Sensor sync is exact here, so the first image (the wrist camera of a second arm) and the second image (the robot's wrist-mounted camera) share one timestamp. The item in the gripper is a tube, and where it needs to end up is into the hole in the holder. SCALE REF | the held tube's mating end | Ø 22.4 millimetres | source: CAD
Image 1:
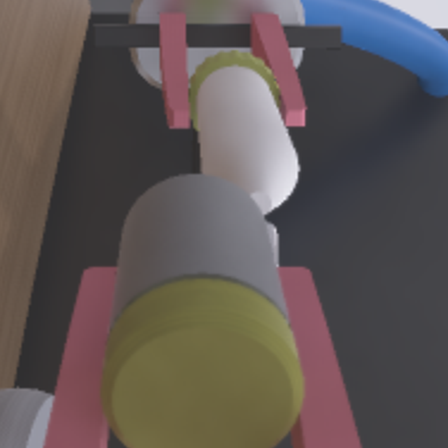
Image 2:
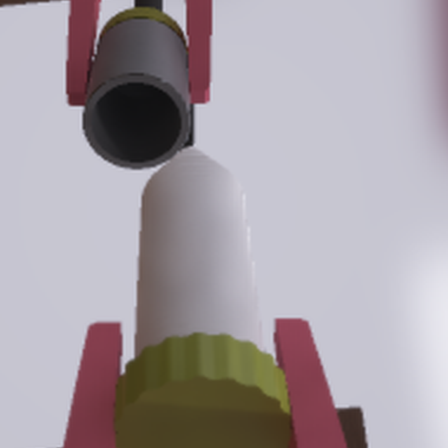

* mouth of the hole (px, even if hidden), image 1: (195, 241)
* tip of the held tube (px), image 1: (258, 204)
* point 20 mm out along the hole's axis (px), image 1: (193, 201)
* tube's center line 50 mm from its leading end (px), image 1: (241, 131)
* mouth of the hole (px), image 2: (136, 123)
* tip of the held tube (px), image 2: (190, 156)
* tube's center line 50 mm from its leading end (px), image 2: (196, 289)
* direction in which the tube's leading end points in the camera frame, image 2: [-0.02, -0.54, 0.84]
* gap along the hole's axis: 16.0 mm
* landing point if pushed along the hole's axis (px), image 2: (189, 125)
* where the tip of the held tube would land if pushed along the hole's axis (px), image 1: (266, 236)
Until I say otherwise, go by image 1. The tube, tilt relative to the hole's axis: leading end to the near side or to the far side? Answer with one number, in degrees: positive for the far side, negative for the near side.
0.0
